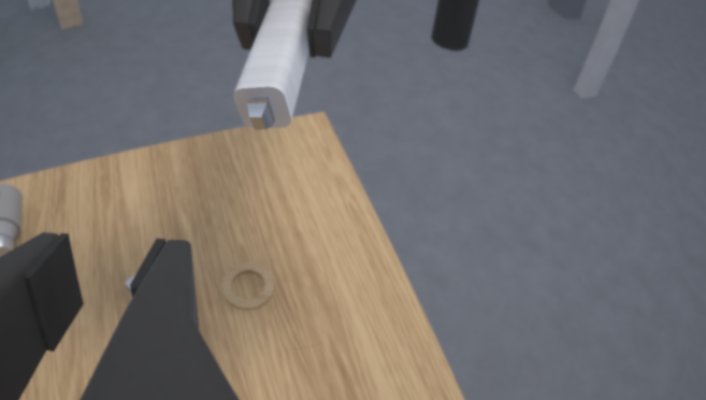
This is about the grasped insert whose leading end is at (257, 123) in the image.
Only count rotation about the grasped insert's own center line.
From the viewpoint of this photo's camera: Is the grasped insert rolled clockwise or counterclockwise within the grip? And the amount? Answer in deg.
counterclockwise, 12 degrees
